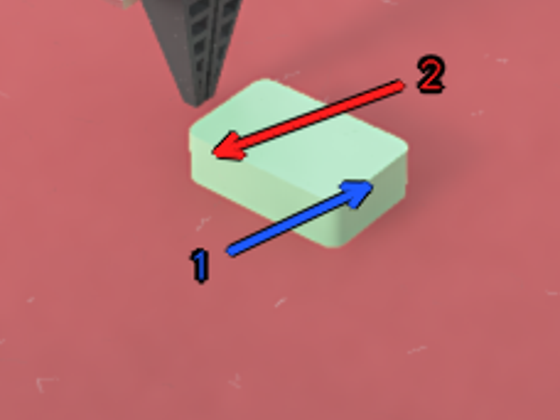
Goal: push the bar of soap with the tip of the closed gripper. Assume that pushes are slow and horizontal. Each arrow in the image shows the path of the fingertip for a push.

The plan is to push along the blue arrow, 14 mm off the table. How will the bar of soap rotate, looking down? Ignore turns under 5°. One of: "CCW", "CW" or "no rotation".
CCW
